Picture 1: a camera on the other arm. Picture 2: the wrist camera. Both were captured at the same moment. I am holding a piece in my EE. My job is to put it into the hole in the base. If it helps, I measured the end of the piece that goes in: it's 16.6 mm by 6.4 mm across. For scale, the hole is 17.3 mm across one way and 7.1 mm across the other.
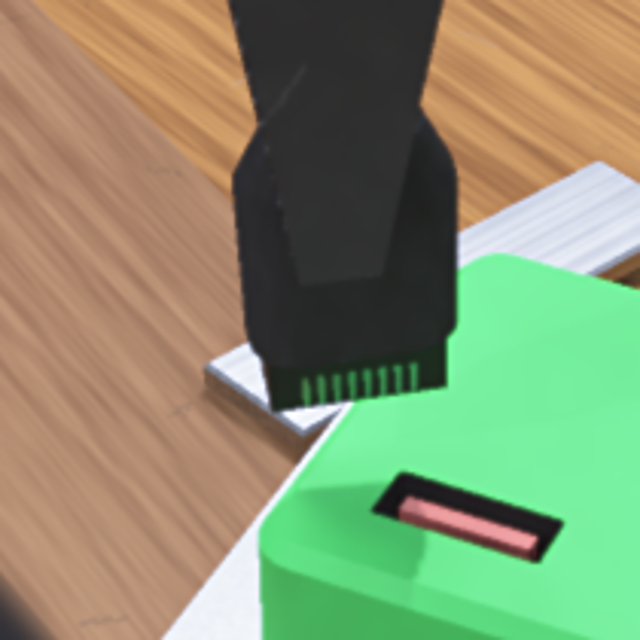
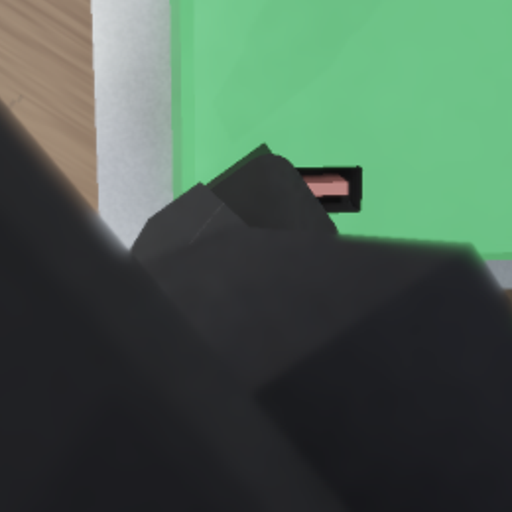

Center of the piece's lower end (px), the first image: (354, 379)
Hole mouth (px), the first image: (468, 516)
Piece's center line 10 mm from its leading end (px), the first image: (350, 297)
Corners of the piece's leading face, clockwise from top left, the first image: (260, 368), (434, 343), (449, 390), (271, 416)
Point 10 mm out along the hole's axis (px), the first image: (472, 431)
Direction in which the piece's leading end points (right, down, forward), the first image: [-0.03, 0.59, 0.81]
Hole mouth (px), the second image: (304, 190)
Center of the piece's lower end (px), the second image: (227, 195)
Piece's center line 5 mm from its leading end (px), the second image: (233, 208)
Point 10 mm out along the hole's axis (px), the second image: (320, 207)
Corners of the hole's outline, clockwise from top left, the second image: (246, 169), (362, 165), (361, 212), (246, 216)
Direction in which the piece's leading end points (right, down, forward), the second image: [-0.10, -0.34, 0.94]
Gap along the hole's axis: 10.1 mm
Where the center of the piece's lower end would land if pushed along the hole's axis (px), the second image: (218, 179)
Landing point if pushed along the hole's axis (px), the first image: (354, 465)
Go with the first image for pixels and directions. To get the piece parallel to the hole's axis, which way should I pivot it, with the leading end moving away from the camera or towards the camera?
Towards
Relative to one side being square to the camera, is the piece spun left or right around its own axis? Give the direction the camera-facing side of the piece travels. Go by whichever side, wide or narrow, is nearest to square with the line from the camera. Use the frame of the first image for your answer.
Right
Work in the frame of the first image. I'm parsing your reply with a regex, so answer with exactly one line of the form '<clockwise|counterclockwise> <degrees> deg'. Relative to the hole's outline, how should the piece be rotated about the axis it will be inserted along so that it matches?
clockwise 36.0 deg
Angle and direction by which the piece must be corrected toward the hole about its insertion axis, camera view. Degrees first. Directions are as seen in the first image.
36.0° clockwise
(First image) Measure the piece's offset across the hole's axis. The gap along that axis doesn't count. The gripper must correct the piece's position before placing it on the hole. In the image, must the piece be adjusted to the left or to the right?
To the right
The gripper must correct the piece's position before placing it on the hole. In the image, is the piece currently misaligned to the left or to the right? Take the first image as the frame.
To the left
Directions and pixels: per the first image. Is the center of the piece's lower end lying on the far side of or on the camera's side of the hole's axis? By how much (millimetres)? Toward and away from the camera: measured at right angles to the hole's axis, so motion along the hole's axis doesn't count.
Far side, 7.1 mm
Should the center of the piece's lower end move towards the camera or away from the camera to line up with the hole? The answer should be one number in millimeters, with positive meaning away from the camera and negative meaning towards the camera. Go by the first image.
-7.1
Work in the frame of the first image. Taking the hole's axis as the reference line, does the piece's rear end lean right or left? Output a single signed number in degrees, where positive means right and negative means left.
-1.9
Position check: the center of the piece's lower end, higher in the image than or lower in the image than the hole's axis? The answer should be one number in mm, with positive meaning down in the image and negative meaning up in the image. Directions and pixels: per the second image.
-2.0
